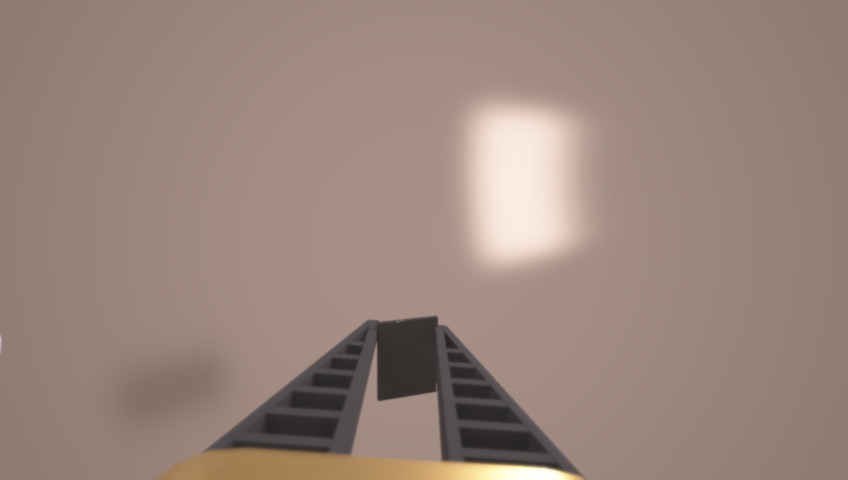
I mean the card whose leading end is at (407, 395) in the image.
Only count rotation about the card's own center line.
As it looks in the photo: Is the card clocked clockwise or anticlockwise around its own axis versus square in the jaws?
anticlockwise
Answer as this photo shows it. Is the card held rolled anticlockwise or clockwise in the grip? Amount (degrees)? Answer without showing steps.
anticlockwise, 18°
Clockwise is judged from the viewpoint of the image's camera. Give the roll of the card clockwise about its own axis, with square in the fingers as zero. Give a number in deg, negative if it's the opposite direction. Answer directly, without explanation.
-18
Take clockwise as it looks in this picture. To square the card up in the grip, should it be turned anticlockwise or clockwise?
clockwise
